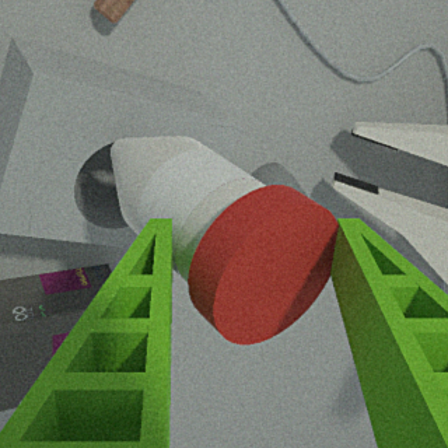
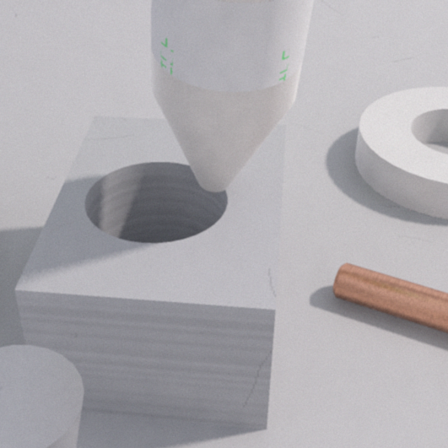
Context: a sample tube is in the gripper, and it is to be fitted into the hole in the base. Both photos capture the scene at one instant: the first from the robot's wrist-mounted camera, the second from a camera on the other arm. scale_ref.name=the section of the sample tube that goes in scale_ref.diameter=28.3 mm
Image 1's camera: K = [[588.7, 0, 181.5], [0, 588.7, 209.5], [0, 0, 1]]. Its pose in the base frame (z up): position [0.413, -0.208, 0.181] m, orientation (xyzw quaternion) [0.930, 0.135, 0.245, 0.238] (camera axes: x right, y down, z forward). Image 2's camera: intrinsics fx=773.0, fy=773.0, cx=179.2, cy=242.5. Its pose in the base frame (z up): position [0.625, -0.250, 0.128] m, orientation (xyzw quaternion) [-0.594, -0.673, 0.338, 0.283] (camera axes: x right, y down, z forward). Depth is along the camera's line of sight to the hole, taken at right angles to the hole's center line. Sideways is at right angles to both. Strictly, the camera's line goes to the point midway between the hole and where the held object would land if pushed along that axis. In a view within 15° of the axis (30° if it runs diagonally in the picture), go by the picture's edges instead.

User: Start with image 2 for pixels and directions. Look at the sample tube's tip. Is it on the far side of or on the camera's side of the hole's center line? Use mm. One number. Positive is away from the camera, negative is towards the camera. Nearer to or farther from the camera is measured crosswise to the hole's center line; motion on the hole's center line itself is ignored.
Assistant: 4.1

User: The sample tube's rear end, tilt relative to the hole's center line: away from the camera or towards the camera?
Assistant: Towards

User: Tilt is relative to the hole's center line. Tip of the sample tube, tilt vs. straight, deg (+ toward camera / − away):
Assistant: -10°
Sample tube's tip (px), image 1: (121, 149)
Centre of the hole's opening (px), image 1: (123, 185)
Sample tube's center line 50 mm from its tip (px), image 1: (225, 233)
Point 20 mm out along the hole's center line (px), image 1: (146, 220)
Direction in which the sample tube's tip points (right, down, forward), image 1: [-0.55, -0.45, 0.70]
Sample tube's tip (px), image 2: (214, 180)
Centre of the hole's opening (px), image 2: (156, 199)
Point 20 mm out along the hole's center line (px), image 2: (152, 116)
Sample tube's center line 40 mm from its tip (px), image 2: (230, 17)
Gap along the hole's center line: 1.8 mm
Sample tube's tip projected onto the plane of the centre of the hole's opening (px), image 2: (214, 187)
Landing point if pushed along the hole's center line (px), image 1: (119, 147)
